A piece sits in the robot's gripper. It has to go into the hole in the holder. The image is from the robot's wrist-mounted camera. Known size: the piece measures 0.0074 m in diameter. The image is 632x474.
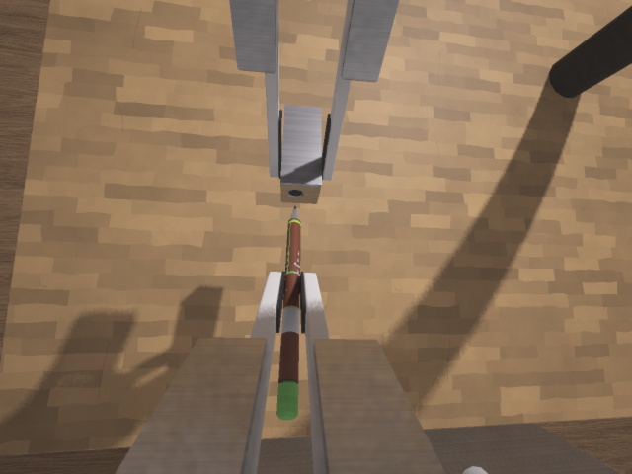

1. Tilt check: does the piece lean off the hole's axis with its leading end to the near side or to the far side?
Far side
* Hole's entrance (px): (295, 193)
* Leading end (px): (295, 206)
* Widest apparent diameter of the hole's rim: 14 px
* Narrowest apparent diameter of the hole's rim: 7 px
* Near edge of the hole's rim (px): (295, 190)
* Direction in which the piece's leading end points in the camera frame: [-0.03, -0.71, 0.71]
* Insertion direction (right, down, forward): [0.01, -0.94, 0.35]
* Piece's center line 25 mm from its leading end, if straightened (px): (293, 245)
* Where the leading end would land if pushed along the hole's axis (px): (295, 193)
